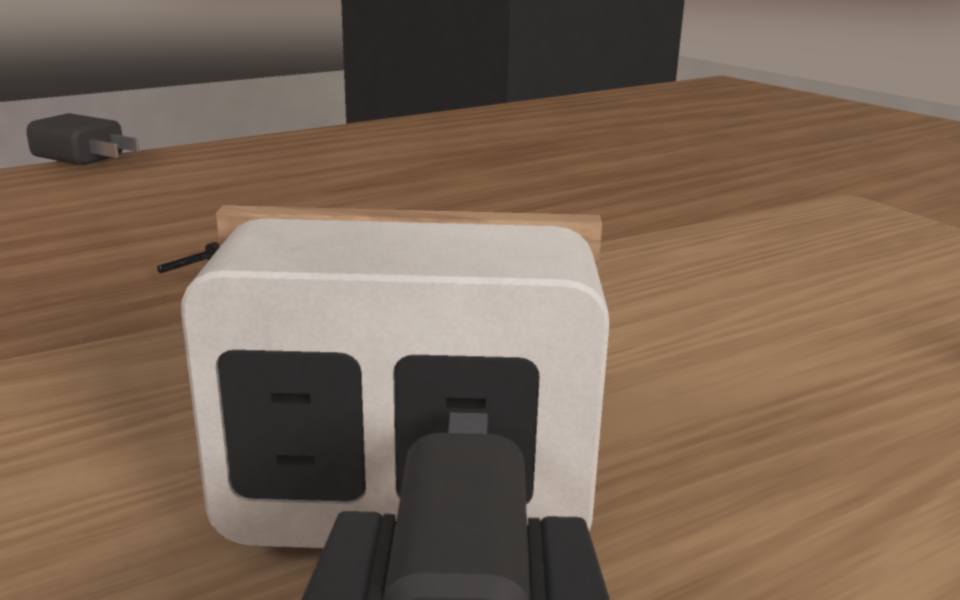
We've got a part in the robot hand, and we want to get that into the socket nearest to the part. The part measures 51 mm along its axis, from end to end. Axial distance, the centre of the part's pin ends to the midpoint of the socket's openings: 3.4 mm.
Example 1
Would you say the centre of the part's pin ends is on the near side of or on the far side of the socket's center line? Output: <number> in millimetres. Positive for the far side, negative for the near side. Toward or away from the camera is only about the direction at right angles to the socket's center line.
0.4
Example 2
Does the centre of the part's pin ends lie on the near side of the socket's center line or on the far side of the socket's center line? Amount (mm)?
0.4 mm to the far side
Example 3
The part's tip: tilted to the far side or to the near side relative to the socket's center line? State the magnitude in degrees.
0 degrees
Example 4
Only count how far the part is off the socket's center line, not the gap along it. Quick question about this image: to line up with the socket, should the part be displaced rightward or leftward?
It should be displaced leftward.
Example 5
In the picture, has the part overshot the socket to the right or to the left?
It has overshot to the right.
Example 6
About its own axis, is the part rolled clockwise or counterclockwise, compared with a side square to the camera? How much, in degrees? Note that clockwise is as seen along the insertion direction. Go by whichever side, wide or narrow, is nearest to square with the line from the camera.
2 degrees counterclockwise
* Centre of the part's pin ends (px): (468, 447)
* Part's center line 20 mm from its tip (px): (464, 519)
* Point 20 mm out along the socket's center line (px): (461, 503)
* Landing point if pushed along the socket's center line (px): (469, 436)
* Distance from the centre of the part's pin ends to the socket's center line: 0.8 mm
